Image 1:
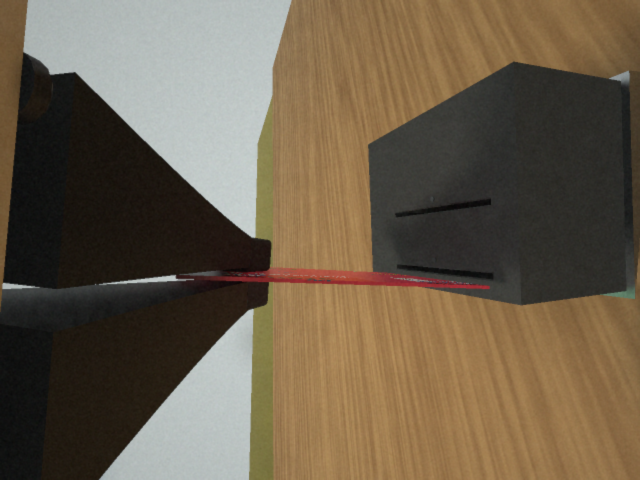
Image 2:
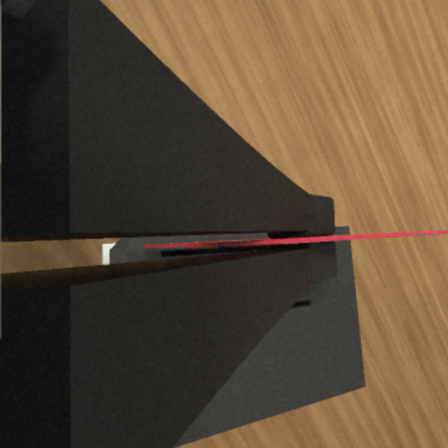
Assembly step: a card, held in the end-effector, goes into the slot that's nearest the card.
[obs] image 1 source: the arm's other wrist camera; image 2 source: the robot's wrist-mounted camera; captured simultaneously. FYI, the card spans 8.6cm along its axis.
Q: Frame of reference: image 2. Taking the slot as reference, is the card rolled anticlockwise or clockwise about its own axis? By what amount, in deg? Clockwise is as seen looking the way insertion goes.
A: Anticlockwise, 0.2 degrees
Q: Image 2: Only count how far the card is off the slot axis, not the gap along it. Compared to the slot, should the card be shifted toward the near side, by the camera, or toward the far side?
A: Toward the far side, 6.0 mm.
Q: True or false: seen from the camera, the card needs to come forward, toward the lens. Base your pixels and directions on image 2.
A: False
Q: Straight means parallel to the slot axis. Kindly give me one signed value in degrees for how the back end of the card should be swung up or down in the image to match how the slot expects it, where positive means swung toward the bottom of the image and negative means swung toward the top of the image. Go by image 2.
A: -5.7°
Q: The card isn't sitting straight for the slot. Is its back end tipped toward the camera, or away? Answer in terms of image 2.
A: Toward
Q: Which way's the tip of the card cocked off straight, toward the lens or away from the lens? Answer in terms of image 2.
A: Away
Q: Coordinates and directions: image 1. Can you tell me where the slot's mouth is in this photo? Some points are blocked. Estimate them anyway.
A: [435, 270]
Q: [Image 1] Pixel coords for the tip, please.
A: [428, 279]
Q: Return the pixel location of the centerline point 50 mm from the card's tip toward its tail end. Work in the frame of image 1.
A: [299, 273]
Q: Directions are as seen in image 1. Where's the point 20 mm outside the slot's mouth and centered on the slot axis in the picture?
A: [391, 274]
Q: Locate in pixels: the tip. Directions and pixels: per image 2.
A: [230, 241]
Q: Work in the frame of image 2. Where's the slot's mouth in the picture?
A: [241, 249]
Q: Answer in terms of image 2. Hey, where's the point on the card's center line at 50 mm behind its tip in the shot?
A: [286, 239]
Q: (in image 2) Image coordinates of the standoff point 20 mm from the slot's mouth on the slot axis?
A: [261, 242]
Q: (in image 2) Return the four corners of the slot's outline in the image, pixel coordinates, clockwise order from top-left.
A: [162, 251], [305, 242], [305, 247], [162, 256]
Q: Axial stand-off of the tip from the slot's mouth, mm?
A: 8.6 mm
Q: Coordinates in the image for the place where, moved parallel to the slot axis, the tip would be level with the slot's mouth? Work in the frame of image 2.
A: [222, 244]
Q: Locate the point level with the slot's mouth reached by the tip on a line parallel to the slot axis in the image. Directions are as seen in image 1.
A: [447, 277]
